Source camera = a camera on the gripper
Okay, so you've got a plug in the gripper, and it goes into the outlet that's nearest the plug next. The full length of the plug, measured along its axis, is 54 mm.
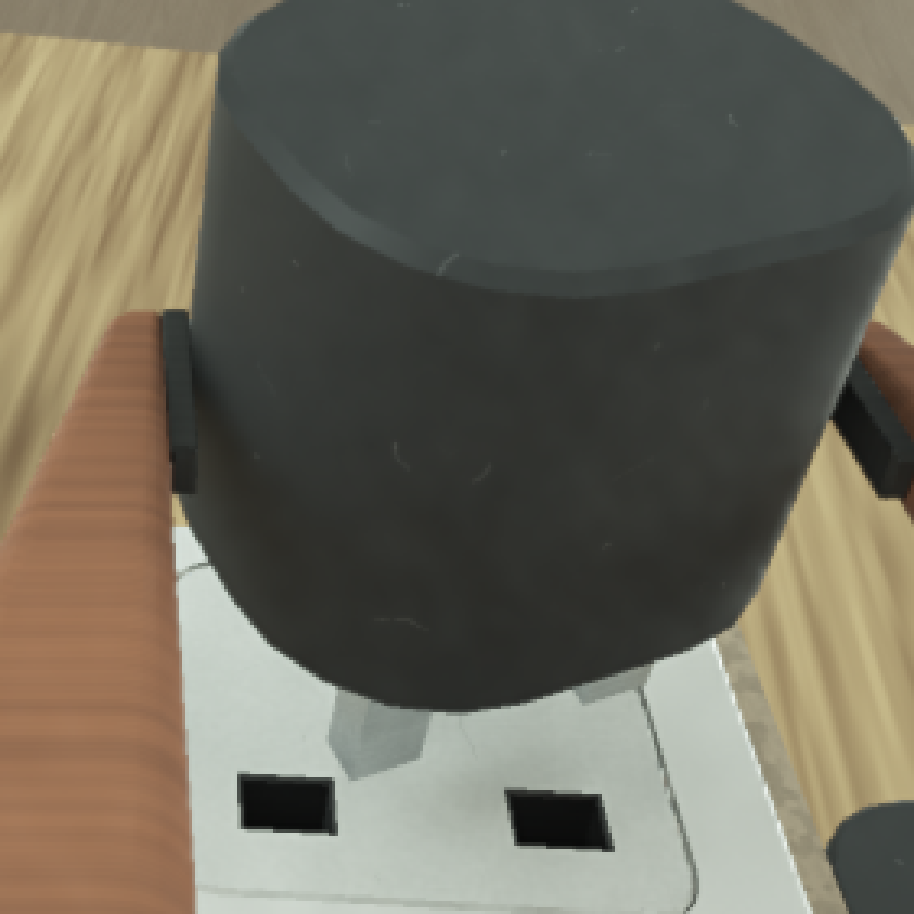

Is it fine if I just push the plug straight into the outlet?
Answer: No. Swing the plug's upper end 3° to the left and 3° further from the camera, pivoting on its leading end. Roll it 25° clockwise, as seen from its upper end. Shift the plug 4.4 mm nearer to the camera. Then slide it straight in.

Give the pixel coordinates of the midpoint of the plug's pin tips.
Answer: [429, 631]

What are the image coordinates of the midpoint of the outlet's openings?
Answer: [410, 720]

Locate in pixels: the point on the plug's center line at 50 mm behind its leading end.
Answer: [551, 143]

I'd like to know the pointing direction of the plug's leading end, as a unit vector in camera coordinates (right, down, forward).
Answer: [-0.06, 0.82, 0.57]

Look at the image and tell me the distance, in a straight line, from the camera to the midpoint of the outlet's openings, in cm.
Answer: 15.0 cm

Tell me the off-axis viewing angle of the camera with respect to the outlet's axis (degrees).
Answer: 43°

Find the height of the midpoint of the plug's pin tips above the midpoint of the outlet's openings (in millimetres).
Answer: 6.5 mm

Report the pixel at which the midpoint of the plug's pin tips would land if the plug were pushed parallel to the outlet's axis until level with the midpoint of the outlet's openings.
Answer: [420, 684]

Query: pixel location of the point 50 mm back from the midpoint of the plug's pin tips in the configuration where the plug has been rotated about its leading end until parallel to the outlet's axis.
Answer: [518, 117]
